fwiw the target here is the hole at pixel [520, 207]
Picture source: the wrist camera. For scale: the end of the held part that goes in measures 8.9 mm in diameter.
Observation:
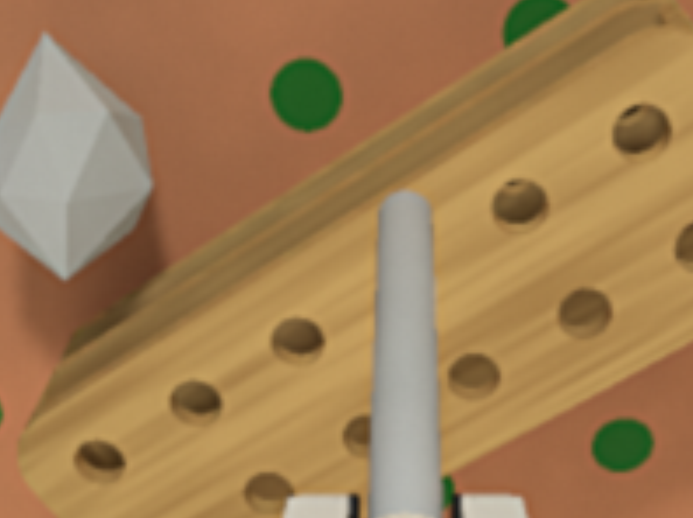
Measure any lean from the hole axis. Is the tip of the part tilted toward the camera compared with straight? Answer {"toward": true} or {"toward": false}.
{"toward": true}
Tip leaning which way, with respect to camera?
Toward the camera.
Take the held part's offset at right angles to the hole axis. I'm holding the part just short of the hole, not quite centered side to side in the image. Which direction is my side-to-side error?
Leftward.
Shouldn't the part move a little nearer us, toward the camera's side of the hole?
No
